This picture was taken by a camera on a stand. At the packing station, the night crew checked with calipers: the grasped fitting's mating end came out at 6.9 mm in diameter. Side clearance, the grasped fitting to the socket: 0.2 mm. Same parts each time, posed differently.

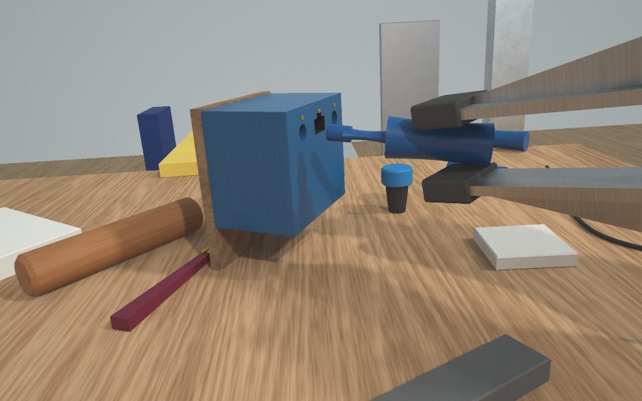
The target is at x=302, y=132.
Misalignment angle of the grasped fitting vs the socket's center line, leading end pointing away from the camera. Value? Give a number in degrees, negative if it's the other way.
-11
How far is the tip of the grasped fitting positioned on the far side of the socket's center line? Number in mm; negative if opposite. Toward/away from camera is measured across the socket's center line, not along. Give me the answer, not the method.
-2

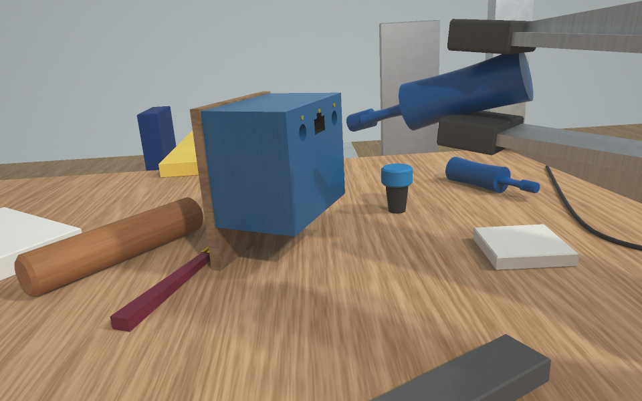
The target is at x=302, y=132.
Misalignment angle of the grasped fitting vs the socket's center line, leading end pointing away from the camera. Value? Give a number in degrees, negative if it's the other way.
9
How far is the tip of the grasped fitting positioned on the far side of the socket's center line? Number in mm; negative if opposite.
-11

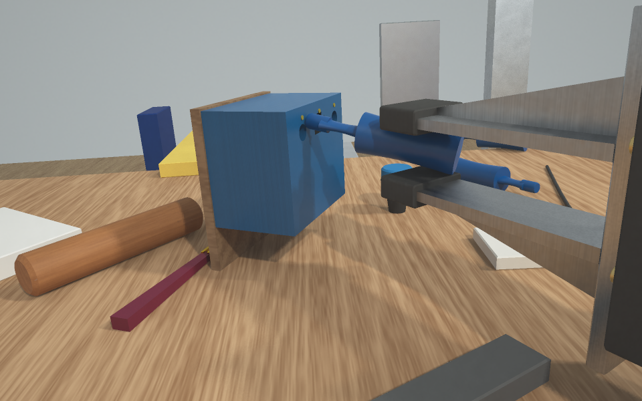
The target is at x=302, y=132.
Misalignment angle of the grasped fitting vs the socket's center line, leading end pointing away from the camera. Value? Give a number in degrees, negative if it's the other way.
-2
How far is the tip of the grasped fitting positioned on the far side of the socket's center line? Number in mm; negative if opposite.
4

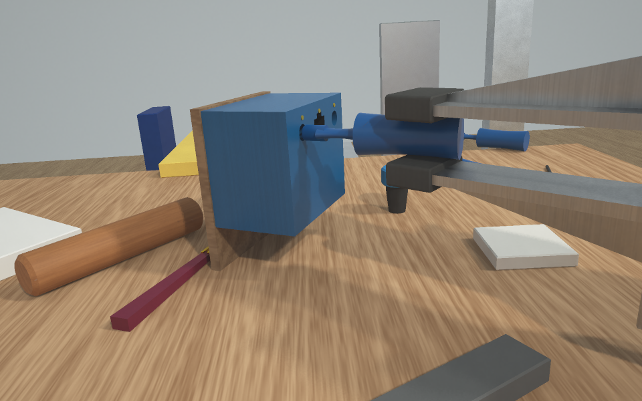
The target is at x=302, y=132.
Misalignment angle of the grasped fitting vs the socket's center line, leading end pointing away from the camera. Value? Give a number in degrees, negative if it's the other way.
0
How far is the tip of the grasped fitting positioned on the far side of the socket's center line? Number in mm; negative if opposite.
0

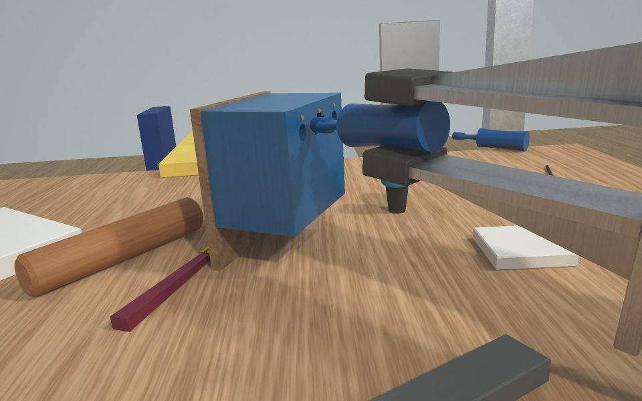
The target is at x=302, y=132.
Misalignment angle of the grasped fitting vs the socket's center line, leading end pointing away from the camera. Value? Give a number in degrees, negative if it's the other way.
29
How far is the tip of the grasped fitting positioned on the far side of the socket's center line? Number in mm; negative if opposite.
5

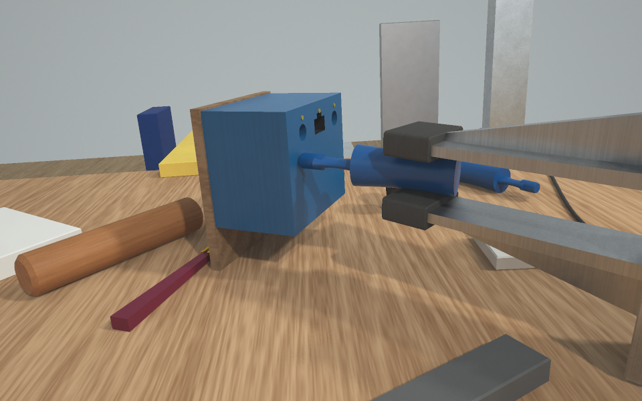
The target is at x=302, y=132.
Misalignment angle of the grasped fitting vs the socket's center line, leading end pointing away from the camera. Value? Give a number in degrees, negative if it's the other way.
-1
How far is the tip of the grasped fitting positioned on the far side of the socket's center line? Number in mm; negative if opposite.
-2

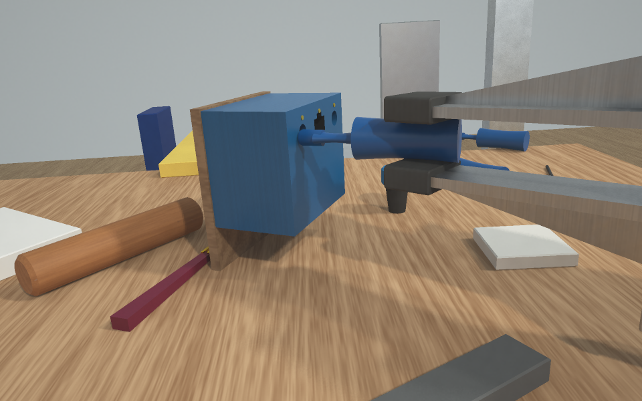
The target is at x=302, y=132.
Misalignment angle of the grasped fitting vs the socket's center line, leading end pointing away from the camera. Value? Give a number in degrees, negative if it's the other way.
-2
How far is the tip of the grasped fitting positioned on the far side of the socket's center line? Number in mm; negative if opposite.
-3

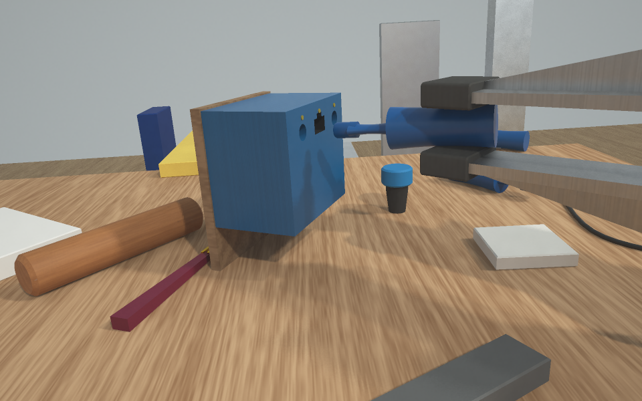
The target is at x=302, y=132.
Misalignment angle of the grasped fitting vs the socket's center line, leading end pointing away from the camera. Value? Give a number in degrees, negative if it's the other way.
1
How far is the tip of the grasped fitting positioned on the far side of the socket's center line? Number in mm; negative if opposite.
6
